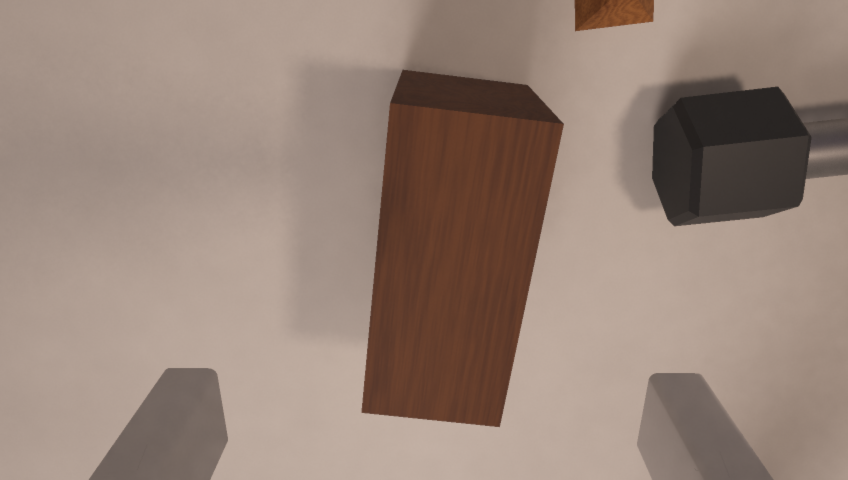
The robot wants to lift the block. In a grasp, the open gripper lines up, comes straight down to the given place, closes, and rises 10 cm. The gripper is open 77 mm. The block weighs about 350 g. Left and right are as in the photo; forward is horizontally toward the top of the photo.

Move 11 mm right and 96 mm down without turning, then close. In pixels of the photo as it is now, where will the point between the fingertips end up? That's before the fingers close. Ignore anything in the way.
(466, 218)

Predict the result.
The fingers miss it, and close on air.

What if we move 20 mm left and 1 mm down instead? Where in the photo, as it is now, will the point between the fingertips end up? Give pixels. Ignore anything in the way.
(324, 402)

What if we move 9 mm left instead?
(381, 408)
